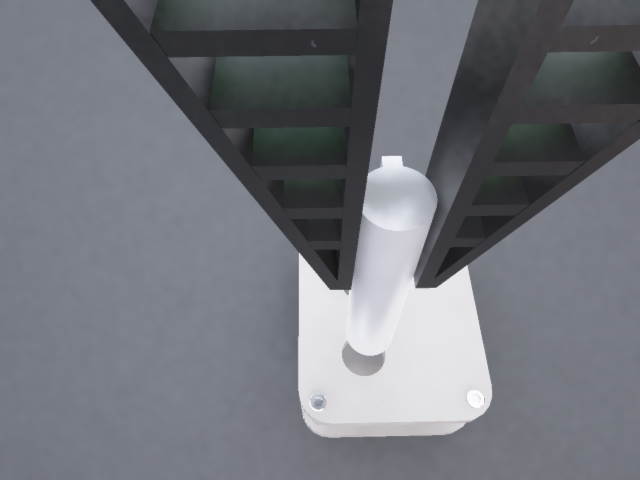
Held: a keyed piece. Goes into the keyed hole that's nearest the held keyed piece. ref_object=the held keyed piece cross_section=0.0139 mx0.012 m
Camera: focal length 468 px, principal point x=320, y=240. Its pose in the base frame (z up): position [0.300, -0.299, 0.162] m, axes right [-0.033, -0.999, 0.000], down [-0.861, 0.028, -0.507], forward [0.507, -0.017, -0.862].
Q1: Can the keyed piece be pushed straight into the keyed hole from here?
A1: Yes. It's lined up and straight, so slide it straight in.
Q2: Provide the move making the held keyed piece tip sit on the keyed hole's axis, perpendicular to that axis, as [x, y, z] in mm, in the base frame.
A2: [0.0, -0.1, 0.0]
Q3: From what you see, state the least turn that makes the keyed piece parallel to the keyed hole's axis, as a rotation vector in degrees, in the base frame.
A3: [1, 0, 0]
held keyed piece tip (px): x=369, y=332
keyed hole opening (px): x=363, y=354
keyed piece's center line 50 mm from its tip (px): x=389, y=231
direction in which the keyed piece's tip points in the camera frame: [0.02, 0.51, 0.86]
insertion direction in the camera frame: [0.00, 0.51, 0.86]
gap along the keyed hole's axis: 18.8 mm
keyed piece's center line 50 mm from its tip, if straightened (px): x=396, y=232
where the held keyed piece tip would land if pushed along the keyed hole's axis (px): x=363, y=354
